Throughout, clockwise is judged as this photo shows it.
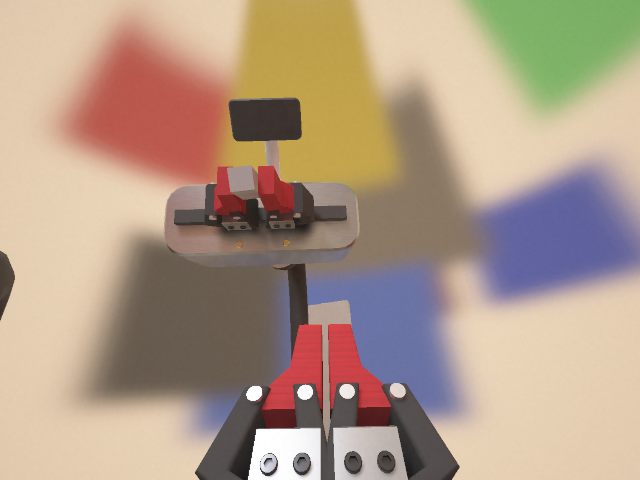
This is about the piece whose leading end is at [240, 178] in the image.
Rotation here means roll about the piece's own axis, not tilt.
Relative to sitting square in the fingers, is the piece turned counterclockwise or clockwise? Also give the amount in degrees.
counterclockwise, 6 degrees
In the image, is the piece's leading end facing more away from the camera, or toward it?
toward
